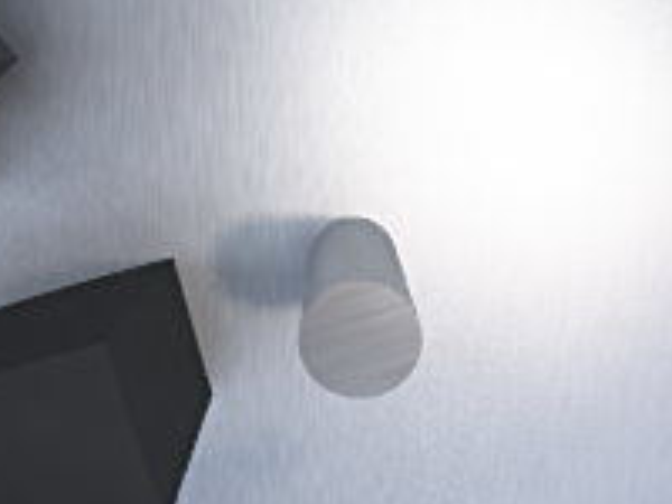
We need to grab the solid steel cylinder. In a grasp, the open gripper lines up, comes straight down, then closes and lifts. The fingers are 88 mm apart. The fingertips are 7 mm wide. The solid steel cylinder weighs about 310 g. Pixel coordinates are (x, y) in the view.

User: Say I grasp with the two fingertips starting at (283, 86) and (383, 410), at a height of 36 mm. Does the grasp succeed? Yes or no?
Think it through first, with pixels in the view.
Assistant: Way in: clear.
The fingers overlap it by 42 mm from their tips.
Width at the pads: 26 mm
Once gripped, the pads press on it head-on.
Weight: about 310 g
Center of mass: (356, 292), 2 mm horizontally from the middle of where it's gripped
The pads can hold that.
Answer: Yes
